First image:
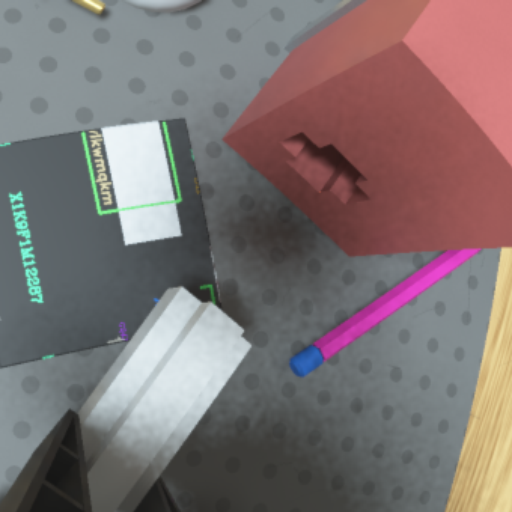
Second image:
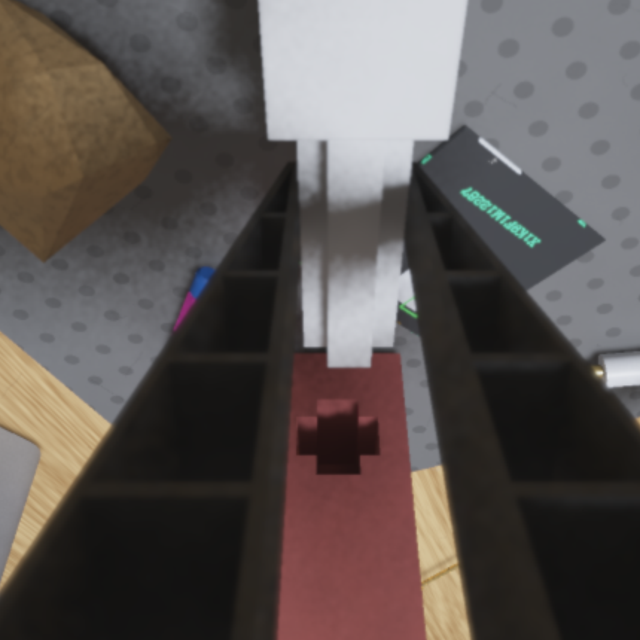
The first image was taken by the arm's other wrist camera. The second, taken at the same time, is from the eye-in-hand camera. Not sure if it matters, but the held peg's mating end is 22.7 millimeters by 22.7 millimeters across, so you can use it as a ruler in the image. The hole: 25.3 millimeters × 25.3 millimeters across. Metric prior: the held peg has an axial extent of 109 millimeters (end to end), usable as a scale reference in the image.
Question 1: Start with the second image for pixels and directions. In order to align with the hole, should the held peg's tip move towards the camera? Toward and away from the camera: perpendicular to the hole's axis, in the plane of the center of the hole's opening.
No
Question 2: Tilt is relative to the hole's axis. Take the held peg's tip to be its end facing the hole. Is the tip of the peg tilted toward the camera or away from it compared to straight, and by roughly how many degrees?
Away from the camera, 2°
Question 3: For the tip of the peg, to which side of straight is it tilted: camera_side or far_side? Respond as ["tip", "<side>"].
["tip", "far_side"]
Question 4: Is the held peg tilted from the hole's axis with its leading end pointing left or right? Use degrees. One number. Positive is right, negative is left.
0
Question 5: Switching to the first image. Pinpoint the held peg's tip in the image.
(209, 316)
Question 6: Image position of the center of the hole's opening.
(324, 169)
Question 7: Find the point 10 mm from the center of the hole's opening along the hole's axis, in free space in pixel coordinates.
(305, 196)
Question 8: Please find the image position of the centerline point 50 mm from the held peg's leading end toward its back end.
(89, 483)
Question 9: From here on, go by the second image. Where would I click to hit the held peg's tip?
(348, 329)
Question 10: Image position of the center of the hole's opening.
(337, 435)
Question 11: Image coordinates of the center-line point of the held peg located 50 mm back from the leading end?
(352, 189)
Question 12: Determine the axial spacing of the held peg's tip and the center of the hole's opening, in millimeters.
52 mm
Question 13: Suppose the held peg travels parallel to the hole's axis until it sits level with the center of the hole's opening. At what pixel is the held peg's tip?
(345, 438)
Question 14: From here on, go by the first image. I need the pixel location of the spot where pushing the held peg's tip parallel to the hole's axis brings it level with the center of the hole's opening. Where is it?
(320, 163)
